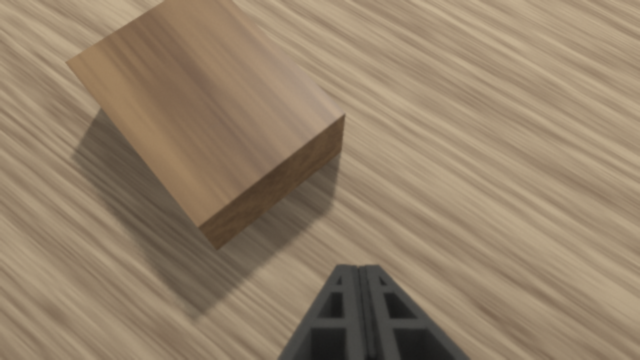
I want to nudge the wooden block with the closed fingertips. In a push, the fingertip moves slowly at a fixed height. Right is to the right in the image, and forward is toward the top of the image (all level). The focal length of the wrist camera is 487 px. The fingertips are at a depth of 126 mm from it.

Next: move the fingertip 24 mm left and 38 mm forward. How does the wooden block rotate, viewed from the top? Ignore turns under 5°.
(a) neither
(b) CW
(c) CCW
c

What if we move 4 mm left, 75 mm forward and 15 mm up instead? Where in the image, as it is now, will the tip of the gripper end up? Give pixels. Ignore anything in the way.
(340, 2)

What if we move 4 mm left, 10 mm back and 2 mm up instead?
(343, 309)

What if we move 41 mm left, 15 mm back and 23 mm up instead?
(166, 324)

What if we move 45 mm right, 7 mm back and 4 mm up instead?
(540, 296)

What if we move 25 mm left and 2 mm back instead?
(259, 281)
